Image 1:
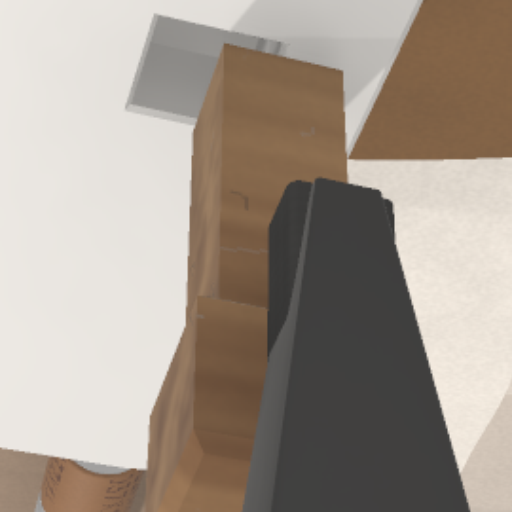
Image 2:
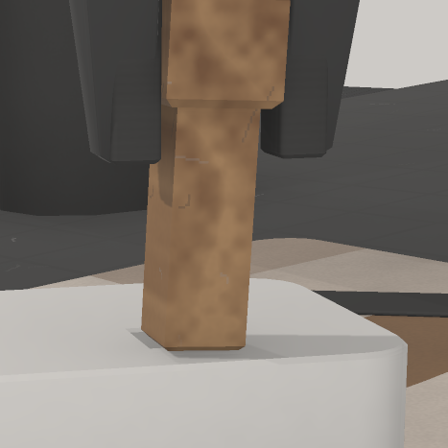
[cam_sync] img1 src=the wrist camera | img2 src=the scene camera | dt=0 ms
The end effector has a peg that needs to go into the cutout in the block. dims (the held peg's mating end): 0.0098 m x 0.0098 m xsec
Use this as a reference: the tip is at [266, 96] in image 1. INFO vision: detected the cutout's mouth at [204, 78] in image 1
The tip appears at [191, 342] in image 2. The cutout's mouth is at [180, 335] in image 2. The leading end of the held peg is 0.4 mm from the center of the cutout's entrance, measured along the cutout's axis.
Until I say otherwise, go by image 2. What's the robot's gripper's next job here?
Tilt the peg's back end 3° left, pivoting on its tip. Move the peg 1.4 mm left and 5.1 mm away from the camera. Then push it straight in.
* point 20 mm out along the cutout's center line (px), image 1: [196, 268]
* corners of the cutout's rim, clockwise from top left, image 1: [158, 18], [282, 47], [247, 133], [130, 108]
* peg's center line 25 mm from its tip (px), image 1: [267, 329]
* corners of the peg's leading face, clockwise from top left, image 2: [147, 335], [214, 334], [238, 350], [167, 351]
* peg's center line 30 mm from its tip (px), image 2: [206, 89]
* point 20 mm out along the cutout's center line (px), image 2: [181, 172]
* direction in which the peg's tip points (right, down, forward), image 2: [-0.03, 0.98, 0.19]
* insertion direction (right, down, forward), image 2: [0.01, 0.98, 0.20]
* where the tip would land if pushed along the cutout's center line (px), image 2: [191, 345]
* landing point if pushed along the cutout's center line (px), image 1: [266, 93]
